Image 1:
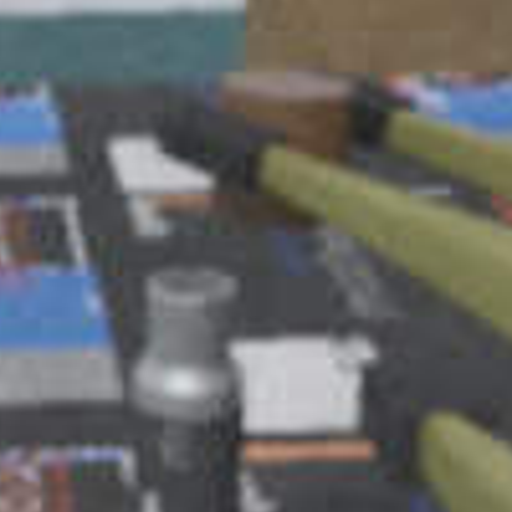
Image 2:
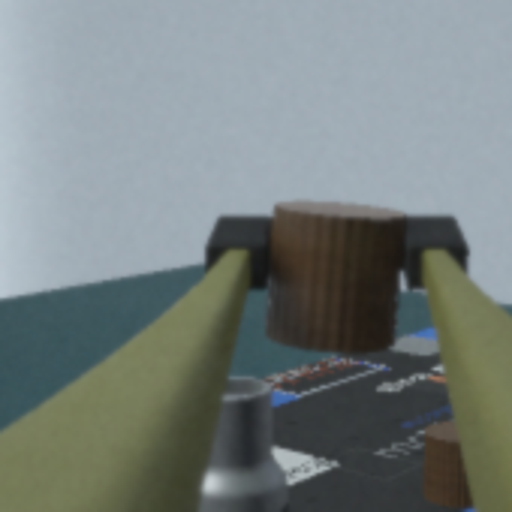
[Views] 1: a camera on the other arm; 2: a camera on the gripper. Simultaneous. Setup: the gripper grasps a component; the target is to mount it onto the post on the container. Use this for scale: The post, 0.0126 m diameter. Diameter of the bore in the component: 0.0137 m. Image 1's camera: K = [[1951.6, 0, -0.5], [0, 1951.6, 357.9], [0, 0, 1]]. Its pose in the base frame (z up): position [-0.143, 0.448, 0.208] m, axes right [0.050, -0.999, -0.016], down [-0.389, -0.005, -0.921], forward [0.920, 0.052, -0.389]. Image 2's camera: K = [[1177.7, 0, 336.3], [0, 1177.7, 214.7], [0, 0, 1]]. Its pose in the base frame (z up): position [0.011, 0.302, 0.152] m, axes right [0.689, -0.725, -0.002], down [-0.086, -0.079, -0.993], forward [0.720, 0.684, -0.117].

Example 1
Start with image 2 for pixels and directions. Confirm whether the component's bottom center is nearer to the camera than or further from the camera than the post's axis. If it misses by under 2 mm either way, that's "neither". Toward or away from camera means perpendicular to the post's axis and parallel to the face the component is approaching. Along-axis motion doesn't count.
nearer
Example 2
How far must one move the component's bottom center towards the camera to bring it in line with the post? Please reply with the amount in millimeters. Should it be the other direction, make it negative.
-3.2
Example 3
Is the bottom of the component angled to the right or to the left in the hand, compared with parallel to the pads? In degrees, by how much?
4° left
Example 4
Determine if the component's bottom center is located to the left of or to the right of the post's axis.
right
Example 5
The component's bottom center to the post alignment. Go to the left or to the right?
left
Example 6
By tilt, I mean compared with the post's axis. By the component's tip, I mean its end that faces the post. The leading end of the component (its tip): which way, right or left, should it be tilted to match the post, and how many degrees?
Right, 4°
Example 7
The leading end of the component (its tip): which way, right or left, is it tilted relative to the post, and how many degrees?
Left, 4°
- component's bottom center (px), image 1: (275, 213)
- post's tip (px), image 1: (191, 284)
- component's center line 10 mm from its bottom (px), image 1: (281, 147)
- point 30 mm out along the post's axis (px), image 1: (196, 86)
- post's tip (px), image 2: (231, 387)
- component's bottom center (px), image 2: (330, 338)
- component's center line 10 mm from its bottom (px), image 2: (335, 272)
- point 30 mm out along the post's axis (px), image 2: (228, 192)
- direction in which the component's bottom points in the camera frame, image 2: [-0.08, 0.99, 0.11]
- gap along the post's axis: 8.2 mm
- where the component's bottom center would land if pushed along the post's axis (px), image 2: (330, 391)
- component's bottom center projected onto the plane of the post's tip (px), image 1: (273, 264)
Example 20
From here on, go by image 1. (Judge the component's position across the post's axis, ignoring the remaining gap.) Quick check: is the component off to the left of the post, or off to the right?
It's off to the right.
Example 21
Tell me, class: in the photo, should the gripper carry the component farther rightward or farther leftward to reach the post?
It should carry it farther leftward.
